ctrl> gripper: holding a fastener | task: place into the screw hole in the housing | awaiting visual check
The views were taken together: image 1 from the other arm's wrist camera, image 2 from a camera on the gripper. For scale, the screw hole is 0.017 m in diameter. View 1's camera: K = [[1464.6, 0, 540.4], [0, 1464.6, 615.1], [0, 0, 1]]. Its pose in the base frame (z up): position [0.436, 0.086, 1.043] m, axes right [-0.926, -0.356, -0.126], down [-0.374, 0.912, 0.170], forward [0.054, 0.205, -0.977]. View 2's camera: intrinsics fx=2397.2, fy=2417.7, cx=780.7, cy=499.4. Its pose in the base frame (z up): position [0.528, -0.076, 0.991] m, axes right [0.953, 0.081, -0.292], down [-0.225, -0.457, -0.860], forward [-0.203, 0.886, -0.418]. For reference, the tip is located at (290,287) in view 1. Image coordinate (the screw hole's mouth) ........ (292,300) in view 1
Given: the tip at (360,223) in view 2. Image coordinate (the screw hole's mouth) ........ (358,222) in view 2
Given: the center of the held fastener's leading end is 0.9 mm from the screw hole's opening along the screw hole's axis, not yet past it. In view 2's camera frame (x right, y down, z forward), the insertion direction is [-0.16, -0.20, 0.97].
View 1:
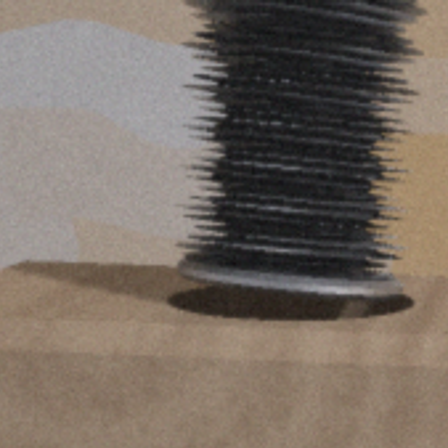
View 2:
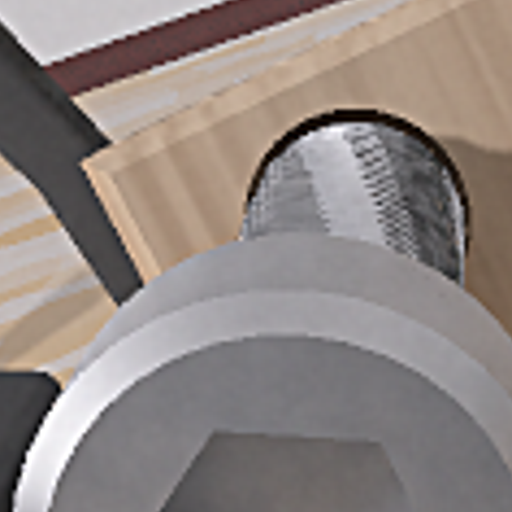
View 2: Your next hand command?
Swing the fastener's back end 6° toward the top of the picture, pivoting on its tip. Then slide it straight in.
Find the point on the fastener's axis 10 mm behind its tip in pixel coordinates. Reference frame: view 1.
(299,135)
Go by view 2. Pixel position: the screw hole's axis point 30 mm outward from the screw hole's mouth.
(352,265)
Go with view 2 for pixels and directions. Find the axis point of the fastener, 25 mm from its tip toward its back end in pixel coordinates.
(345,298)
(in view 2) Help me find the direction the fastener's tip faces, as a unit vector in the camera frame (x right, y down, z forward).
[-0.13, -0.30, 0.94]
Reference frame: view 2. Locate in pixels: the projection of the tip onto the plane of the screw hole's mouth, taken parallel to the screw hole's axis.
(360,222)
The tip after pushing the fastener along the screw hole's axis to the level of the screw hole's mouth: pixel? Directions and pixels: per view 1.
(291,300)
